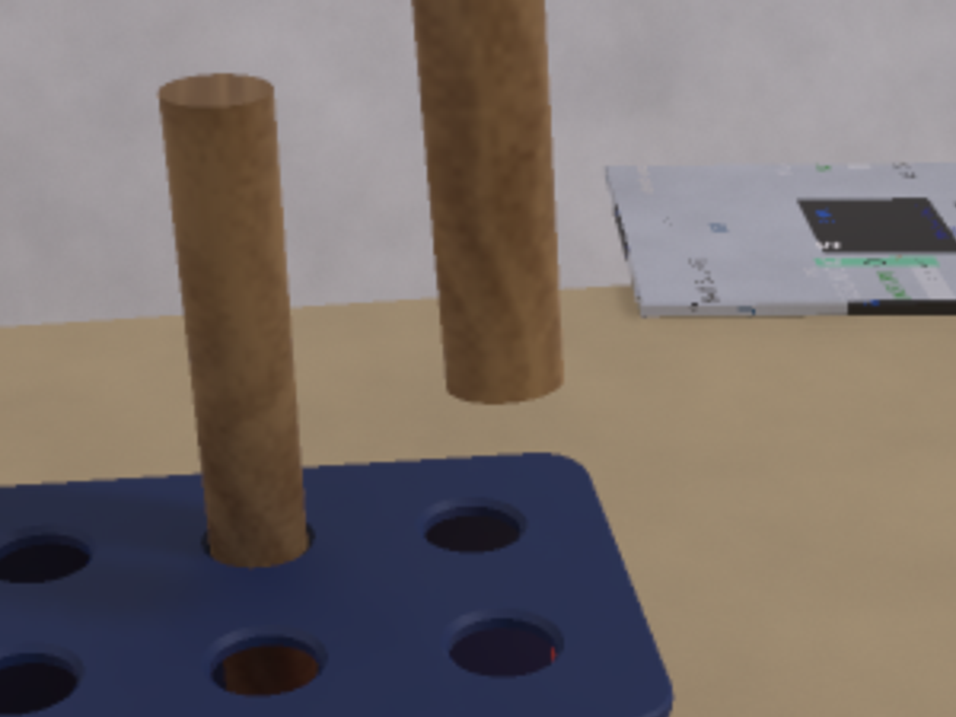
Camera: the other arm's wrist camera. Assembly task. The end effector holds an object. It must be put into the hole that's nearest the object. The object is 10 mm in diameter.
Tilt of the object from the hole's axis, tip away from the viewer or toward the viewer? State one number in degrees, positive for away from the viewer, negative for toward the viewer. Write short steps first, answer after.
Tip at (504, 382)
20 mm back along its center line: (487, 136)
If it were straight, that would be at (507, 141)
The difference has a component of 7.4 px away from the viewer
At about 4.07 px/mm, that's 7.4 / 4.07 = 1.8 mm
Its top leans asin(1.8 / 20) = 5° that way, so its tip points toward the viewer
=> -5
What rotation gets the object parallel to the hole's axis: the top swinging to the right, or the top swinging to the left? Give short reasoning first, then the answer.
Tip at (504, 382)
20 mm back along its center line: (487, 136)
If it were straight, that would be at (507, 141)
The difference has a component of 19.6 px to the left
At about 12.92 px/mm, that's 19.6 / 12.92 = 1.5 mm
Its top leans asin(1.5 / 20) = 4° that way, so its tip points to the right
=> Right
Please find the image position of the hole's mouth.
(502, 641)
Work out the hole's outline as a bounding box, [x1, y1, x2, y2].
[447, 612, 556, 672]
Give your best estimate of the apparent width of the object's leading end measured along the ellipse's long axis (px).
118 px
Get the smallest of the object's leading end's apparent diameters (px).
41 px
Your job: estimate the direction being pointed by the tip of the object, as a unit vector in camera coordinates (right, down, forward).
[0.07, 0.85, 0.53]
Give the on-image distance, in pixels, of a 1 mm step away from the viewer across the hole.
6.0
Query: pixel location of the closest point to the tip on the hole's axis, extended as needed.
(504, 382)
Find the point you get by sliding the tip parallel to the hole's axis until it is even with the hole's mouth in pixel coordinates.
(502, 641)
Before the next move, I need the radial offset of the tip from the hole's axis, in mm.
0.0 mm
